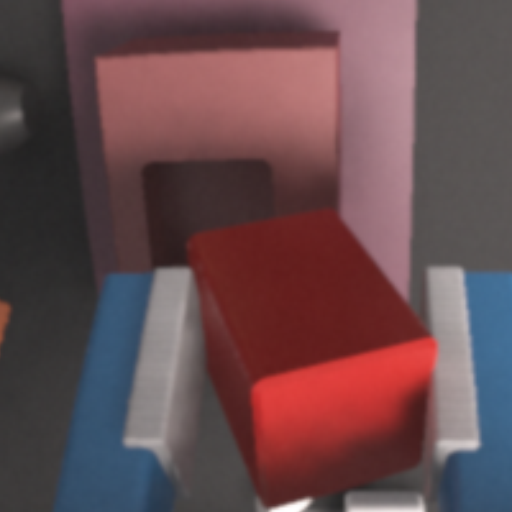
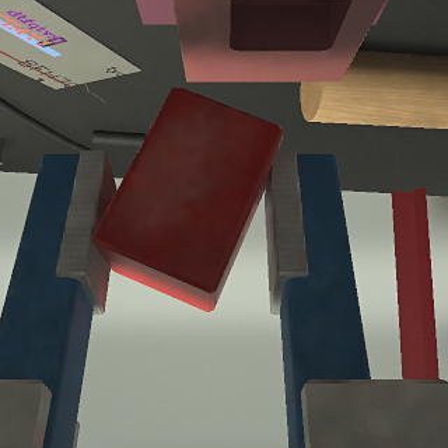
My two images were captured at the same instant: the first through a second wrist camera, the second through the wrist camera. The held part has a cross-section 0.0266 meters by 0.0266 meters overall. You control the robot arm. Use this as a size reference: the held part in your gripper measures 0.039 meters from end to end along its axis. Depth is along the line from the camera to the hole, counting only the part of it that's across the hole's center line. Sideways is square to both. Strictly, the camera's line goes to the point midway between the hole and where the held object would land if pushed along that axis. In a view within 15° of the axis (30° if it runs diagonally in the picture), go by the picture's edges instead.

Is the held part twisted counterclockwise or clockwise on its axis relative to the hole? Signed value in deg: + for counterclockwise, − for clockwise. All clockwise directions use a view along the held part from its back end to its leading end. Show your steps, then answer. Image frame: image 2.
Across its leading end, its midline runs from [178, 113] to [274, 151]
Matched to the hole, that would run from [178, 113] to [274, 151]
So it's rolled about 0°
=> 0
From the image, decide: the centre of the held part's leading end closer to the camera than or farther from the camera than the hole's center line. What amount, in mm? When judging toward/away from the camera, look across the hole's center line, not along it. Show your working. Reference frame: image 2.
Image 2: leading end at [226, 132], hole at [285, 25]
Image 1: leading end at [265, 282], hole at [209, 223]
Let g be the gap along the axis, d the offset away from image 2's camera, and s the offset to the right in image 2
s ≈ -14.7 mm
In image 2 it looks 23.3 mm out along the axis: 0.88 g + 0.47 d + 0.03 s = 23.3
In image 1 it looks 5.2 mm out along the axis: 0.4 g - 0.78 d + 0.49 s = 5.2
Solving: g = 27.8 mm, d = -1.6 mm
=> Closer, 1.6 mm
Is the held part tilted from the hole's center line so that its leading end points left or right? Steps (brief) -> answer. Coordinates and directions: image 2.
Leading end at [226, 132]
30 mm back along its center line: [173, 244]
If it were straight, that would be at [226, 259]
The difference has a component of 50.5 px left
At about 4.46 px/mm, that's 50.5 / 4.46 = 11.3 mm
Its back end leans asin(11.3 / 30) = 22° that way, so its leading end points right
=> Right
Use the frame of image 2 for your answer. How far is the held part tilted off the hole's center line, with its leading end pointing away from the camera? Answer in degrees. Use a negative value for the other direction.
13
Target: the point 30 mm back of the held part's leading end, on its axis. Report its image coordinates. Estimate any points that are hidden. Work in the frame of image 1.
[326, 393]
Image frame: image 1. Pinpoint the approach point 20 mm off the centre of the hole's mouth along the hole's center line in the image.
[191, 261]
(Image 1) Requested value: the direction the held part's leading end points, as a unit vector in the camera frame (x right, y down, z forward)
[-0.39, -0.59, 0.71]
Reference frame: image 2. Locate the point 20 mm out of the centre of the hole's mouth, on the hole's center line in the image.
[287, 102]
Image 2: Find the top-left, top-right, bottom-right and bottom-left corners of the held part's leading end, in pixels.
[176, 85], [282, 126], [268, 172], [180, 137]
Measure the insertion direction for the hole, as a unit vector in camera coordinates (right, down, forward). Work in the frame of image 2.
[0.00, -0.98, 0.18]
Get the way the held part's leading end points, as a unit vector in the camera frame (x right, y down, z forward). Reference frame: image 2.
[0.39, -0.86, 0.34]
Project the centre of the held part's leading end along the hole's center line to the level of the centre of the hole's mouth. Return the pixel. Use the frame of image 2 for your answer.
[226, 24]
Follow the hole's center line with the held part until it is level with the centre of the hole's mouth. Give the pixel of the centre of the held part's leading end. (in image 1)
[279, 226]
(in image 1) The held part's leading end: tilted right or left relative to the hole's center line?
Left
